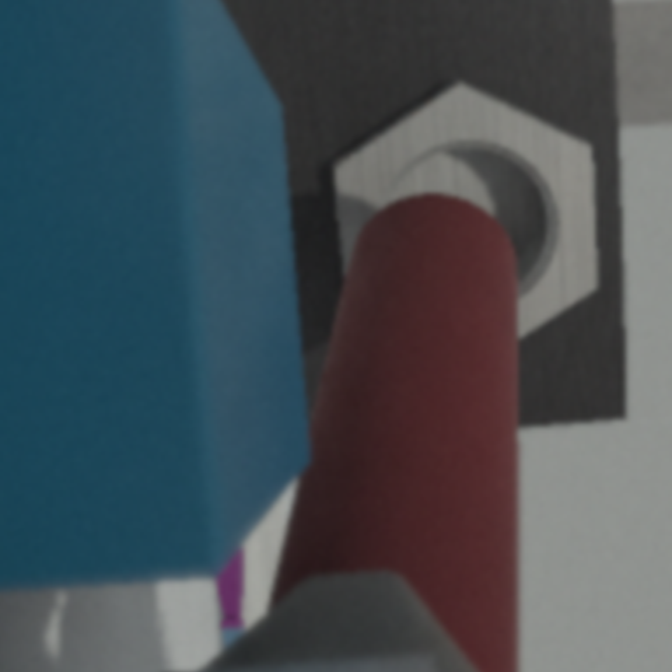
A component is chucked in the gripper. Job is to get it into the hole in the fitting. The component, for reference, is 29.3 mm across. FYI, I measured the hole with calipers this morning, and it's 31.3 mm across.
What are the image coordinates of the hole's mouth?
(468, 229)
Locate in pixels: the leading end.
(433, 269)
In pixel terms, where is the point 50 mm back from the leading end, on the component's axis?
(416, 421)
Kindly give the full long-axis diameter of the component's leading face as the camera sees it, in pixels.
166 px
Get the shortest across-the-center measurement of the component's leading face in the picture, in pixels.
149 px
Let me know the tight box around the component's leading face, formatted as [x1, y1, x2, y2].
[350, 193, 516, 342]
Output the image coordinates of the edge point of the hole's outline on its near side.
(453, 151)
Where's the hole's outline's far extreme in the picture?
(482, 304)
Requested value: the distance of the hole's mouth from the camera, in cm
26.1 cm
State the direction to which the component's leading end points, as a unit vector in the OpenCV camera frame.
[0.09, -0.50, 0.86]
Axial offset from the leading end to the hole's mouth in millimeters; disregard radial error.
24.0 mm
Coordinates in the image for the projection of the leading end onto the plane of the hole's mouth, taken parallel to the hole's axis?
(427, 232)
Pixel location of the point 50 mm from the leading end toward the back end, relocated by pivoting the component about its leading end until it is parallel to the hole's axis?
(448, 376)
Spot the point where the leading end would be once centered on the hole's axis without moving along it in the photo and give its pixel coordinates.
(477, 266)
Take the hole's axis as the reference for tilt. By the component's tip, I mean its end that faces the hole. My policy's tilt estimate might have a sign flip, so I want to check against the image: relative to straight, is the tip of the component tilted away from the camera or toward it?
The tip is tilted toward the camera.
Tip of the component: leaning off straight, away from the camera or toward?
Toward
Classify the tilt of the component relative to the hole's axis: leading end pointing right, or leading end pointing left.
Right
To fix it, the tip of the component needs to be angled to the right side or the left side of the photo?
It needs to be angled to the left side.
